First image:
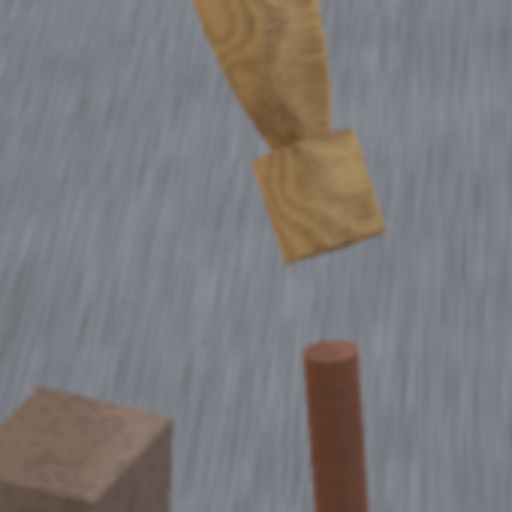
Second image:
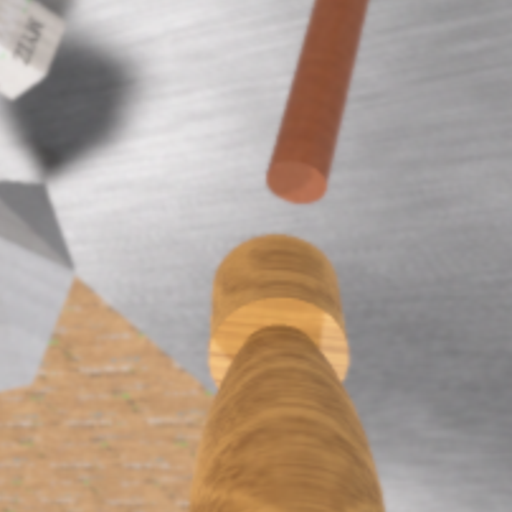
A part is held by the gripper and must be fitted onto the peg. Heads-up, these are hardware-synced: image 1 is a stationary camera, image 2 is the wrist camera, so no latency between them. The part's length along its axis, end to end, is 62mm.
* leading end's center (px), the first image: x=335, y=248
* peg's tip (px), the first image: x=330, y=351
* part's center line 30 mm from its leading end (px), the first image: x=262, y=20
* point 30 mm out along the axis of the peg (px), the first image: x=314, y=127
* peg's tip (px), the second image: x=296, y=182
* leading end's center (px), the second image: x=275, y=289
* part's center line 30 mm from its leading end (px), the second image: x=284, y=466
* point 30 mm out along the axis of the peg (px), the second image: x=238, y=409
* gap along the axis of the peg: 14.0 mm
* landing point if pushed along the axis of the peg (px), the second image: x=299, y=192
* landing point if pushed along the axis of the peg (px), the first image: x=343, y=351
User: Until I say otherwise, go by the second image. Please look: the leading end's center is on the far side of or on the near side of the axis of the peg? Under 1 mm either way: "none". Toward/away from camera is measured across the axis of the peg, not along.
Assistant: far side
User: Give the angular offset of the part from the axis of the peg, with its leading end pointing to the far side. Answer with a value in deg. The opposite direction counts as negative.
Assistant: 26
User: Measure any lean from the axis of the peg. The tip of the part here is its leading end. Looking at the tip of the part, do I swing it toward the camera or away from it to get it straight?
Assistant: Toward
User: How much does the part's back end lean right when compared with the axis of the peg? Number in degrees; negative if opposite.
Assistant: 8
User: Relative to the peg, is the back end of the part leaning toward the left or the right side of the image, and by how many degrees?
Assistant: Toward the right side, 8 degrees
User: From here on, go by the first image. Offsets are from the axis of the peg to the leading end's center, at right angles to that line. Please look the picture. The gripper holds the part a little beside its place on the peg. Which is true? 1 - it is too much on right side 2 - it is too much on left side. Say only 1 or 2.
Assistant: 1
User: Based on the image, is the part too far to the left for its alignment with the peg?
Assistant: No
